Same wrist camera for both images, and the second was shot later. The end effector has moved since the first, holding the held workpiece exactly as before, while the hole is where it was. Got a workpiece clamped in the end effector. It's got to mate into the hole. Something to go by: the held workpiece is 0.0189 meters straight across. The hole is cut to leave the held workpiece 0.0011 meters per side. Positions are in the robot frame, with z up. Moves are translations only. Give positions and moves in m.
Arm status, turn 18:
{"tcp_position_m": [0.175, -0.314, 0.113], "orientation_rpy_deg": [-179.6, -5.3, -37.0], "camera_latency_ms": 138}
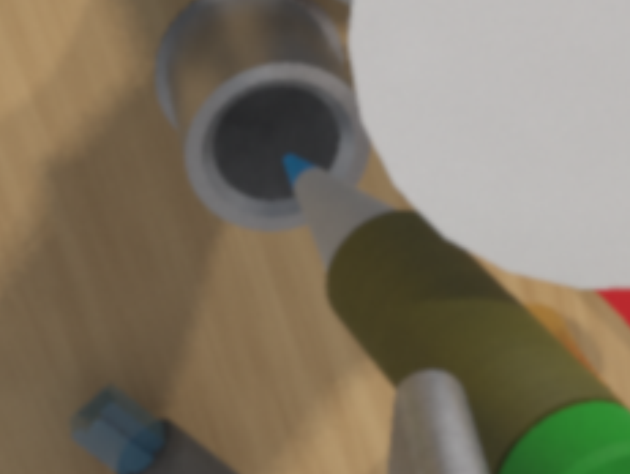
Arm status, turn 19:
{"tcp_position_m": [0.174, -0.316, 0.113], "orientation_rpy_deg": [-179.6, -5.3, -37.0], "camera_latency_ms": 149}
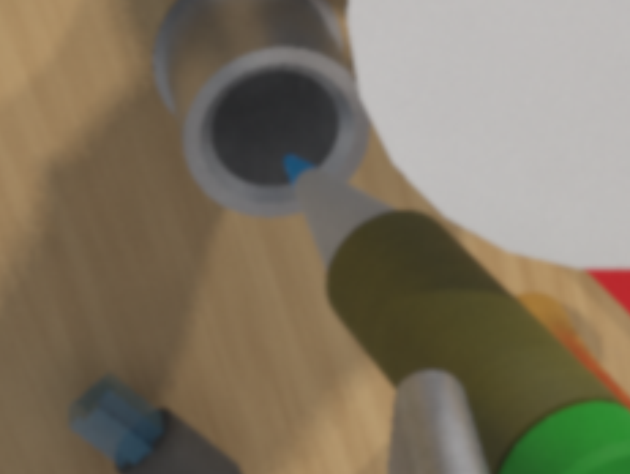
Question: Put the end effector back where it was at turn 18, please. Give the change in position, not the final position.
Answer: [0.001, 0.002, 0.000]
